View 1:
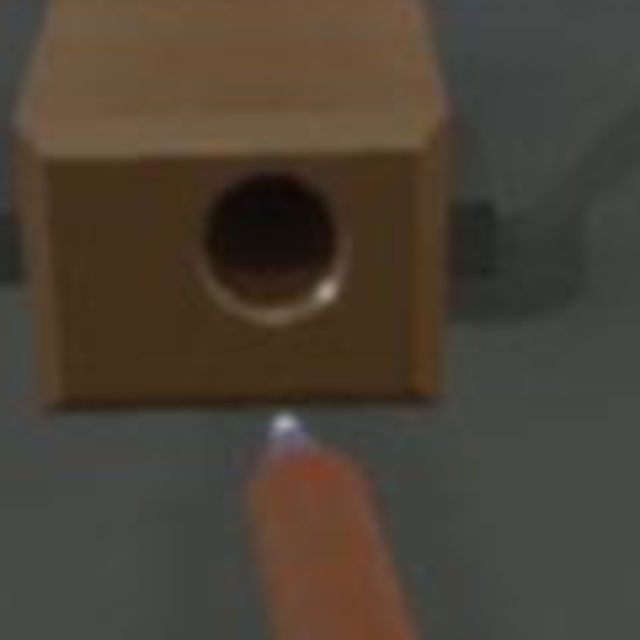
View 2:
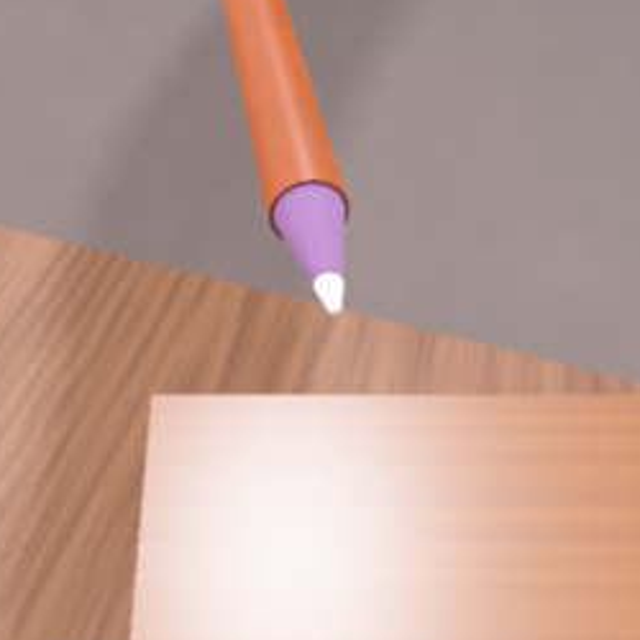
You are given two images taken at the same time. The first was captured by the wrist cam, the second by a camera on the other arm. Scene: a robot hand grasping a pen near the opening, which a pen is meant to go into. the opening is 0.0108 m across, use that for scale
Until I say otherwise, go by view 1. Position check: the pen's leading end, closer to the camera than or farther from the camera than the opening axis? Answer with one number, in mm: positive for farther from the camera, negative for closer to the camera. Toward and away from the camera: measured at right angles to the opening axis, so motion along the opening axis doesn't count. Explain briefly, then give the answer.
View 1: leading end at (283, 422), opening at (271, 248)
View 2: leading end at (335, 311), opening at (378, 483)
Let g be the gap along the axis, d the offset away from view 1's camera, and s the offset to the right in view 1
s ≈ 0.6 mm
In view 1 it looks 12.2 mm out along the axis: 0.34 g + 0.94 d = 12.2
In view 2 it looks 13.8 mm out along the axis: 0.77 g - 0.63 d + 0.11 s = 13.8
Solving: g = 22.0 mm, d = 5.0 mm
Answer: 5.0
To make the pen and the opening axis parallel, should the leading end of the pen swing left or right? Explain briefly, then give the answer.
Leading end at (283, 422)
20 mm back along its center line: (317, 543)
If it were straight, that would be at (287, 552)
The difference has a component of 30.8 px right
At about 15.78 px/mm, that's 30.8 / 15.78 = 2.0 mm
Its tail end leans asin(2.0 / 20) = 6° that way, so its leading end points left
Answer: right
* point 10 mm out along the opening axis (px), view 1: (272, 293)
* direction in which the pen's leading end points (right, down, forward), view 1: [-0.10, -0.49, 0.87]
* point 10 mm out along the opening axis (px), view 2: (361, 370)
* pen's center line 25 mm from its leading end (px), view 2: (291, 147)
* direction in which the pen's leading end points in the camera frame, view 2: [0.10, 0.50, -0.86]
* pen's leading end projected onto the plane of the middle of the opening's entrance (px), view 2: (365, 537)
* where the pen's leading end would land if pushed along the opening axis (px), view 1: (280, 309)
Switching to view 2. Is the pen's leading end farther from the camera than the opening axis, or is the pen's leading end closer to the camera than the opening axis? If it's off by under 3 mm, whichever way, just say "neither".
farther
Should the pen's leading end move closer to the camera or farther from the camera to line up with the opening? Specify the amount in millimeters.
4.9 mm closer
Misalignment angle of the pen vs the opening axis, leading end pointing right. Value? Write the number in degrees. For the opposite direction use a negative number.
5
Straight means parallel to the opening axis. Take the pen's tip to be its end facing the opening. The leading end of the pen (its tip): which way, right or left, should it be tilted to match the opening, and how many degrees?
Left, 5°
